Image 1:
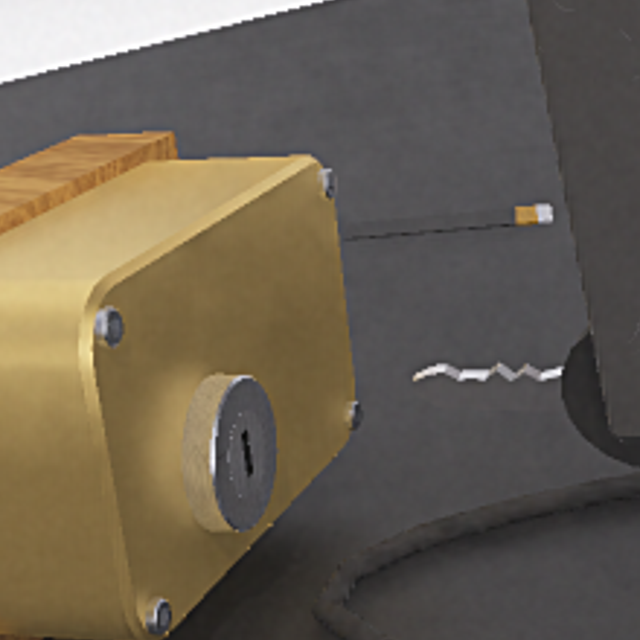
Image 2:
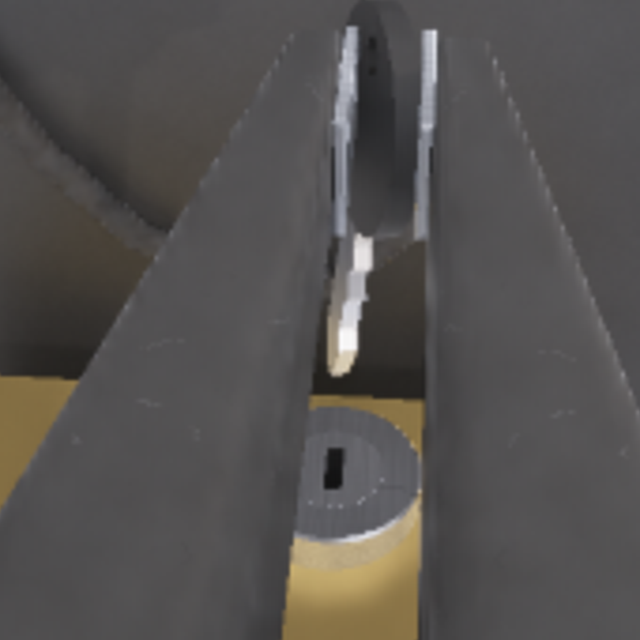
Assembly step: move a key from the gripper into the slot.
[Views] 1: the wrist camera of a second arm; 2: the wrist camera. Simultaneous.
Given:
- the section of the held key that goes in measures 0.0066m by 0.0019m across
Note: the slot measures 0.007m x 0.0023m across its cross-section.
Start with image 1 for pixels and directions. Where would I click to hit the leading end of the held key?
(415, 383)

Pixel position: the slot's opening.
(247, 453)

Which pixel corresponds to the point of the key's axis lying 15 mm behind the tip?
(519, 386)

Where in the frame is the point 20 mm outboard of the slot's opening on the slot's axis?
(376, 457)

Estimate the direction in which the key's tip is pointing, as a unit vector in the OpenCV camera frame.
[-0.92, -0.06, 0.38]

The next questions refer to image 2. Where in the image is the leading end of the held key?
(337, 367)

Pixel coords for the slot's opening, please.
(334, 468)

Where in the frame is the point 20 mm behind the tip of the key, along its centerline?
(360, 222)

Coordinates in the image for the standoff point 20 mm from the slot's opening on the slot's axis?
(345, 346)

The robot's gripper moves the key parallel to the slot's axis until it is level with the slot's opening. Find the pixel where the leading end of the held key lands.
(321, 537)

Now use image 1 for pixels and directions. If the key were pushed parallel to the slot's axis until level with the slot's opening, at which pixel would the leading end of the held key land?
(239, 381)

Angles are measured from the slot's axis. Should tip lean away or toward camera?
toward

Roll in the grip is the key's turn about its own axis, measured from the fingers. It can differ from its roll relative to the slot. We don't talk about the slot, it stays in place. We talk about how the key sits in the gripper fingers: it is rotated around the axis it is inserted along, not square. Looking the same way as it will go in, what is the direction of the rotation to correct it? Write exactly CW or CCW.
CW

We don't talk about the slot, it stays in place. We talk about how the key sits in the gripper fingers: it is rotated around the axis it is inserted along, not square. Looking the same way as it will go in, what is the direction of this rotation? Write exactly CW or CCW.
CCW

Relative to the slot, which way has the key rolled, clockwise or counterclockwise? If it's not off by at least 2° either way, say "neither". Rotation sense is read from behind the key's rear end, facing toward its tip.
Counterclockwise

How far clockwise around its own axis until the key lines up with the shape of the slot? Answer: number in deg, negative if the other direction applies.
16

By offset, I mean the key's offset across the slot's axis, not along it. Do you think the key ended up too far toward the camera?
Yes

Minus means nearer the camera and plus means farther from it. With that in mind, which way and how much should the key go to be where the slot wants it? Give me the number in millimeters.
+3 mm

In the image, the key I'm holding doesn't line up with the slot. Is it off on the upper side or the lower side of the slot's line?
upper

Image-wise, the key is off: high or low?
High
